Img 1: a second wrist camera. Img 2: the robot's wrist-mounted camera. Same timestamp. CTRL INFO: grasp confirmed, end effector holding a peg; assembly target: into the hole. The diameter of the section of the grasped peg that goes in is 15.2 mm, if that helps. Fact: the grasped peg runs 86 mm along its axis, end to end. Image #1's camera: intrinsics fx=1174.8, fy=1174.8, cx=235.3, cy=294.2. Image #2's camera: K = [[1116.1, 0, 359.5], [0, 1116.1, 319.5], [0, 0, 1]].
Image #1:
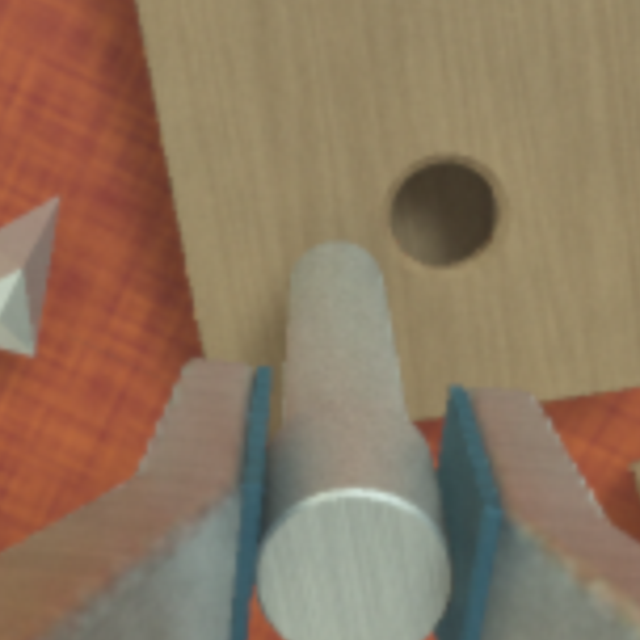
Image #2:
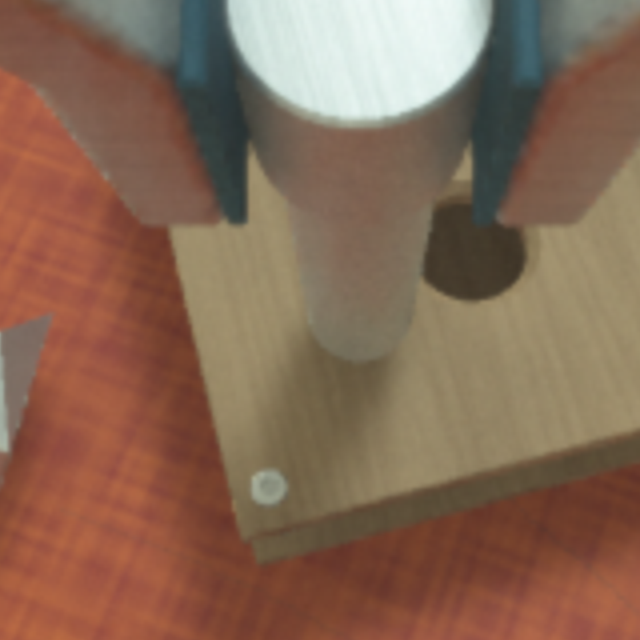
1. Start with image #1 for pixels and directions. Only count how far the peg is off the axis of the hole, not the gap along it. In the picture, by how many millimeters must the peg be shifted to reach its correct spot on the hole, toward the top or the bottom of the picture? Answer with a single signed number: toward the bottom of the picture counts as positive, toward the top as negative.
-10.7 mm

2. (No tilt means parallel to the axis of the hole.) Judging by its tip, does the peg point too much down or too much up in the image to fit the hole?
up

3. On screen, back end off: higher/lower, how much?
Lower, 6.1°
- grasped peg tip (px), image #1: [336, 286]
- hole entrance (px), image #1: [445, 218]
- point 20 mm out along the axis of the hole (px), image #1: [461, 240]
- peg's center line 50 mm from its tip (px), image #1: [344, 417]
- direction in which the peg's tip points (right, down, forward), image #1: [0.06, -0.33, 0.94]
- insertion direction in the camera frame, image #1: [0.05, -0.23, 0.97]
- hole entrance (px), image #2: [470, 242]
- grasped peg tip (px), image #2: [359, 309]
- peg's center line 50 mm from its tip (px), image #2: [359, 185]
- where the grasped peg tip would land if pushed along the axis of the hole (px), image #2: [359, 318]
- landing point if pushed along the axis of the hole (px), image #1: [335, 280]

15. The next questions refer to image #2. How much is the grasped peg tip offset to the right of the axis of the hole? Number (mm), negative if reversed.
-14.9

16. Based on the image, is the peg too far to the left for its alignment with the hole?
Yes

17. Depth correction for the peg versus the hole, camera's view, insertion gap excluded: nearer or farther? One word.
farther

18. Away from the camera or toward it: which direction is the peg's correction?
Away from the camera.
